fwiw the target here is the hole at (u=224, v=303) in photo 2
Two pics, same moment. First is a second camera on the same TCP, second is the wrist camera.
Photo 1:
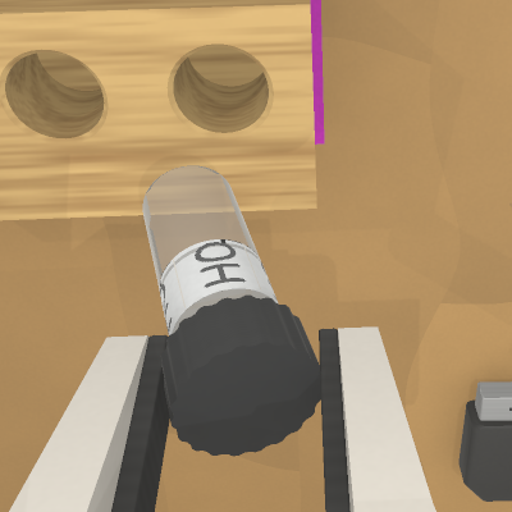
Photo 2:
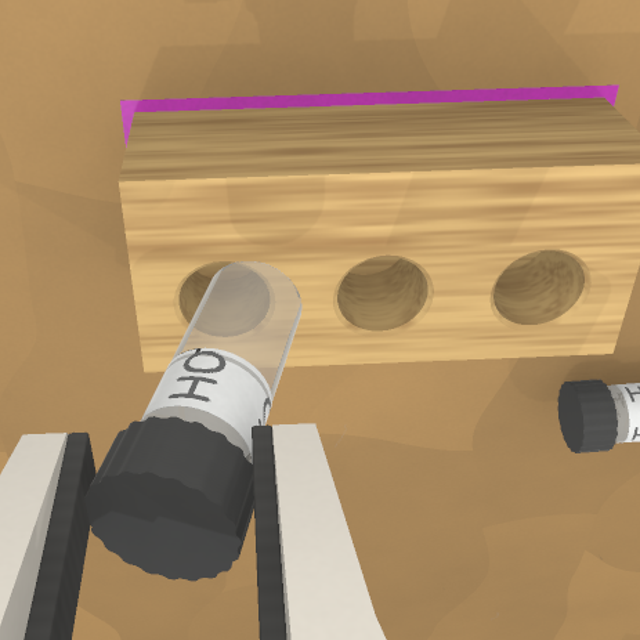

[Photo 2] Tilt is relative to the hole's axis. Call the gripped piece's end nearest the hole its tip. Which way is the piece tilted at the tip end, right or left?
Right
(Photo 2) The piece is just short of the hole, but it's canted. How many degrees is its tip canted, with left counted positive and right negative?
-16°
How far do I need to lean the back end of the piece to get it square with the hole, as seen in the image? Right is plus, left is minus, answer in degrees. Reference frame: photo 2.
16°
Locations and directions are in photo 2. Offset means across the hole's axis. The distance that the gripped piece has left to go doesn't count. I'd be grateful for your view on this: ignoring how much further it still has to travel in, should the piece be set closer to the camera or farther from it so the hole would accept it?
farther
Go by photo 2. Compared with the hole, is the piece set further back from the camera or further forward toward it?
Further forward
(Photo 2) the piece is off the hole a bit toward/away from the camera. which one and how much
toward, 10.5 mm
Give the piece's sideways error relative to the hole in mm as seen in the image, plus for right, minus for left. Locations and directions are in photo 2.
+4.7 mm
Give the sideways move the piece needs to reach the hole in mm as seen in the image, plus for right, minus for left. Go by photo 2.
-4.7 mm
